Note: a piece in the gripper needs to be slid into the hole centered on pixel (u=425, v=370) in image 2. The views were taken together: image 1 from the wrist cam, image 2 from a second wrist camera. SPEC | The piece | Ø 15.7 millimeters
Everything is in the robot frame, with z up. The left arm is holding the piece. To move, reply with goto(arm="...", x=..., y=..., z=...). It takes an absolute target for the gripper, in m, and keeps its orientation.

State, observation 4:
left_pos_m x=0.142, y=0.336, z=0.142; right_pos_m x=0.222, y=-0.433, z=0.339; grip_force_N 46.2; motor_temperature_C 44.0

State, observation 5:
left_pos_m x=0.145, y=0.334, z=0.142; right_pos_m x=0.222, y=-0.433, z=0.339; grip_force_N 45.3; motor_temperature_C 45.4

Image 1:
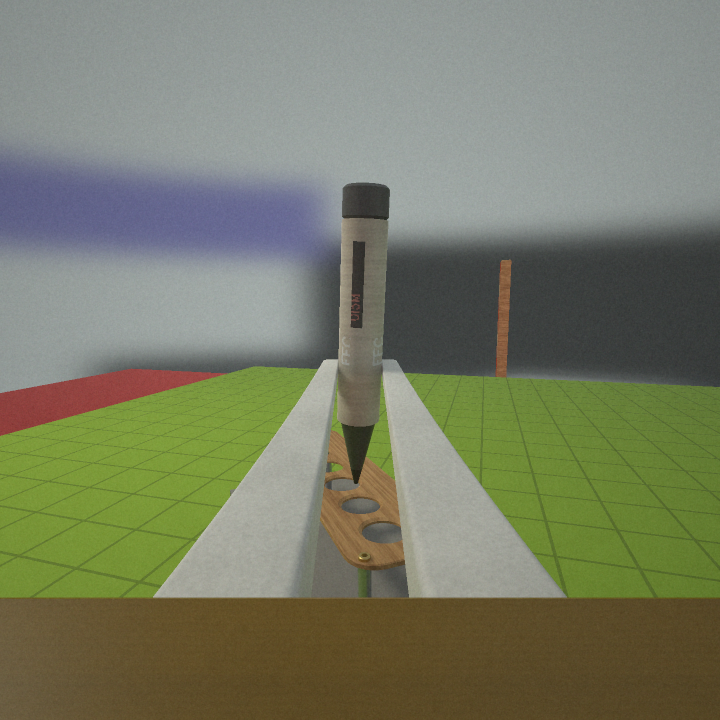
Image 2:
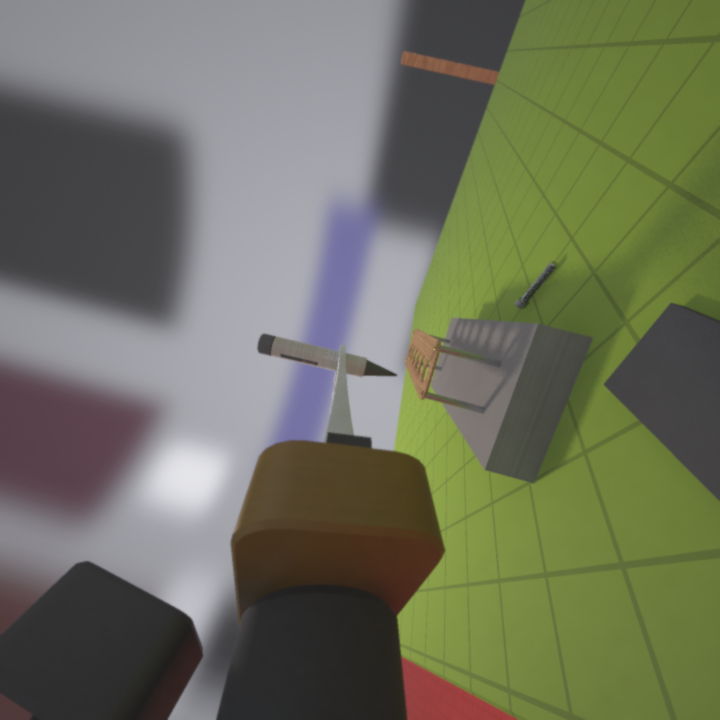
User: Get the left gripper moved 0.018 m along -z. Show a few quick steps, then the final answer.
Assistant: Now at x=0.145, y=0.334, z=0.142
Move by x=0.000, y=0.000, z=-0.018
x: 0.145 + 0.000 = 0.145
y: 0.334 + 0.000 = 0.334
z: 0.142 - 0.018 = 0.124
Answer: goto(arm="left", x=0.145, y=0.334, z=0.124)

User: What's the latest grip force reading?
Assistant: 45.3 N
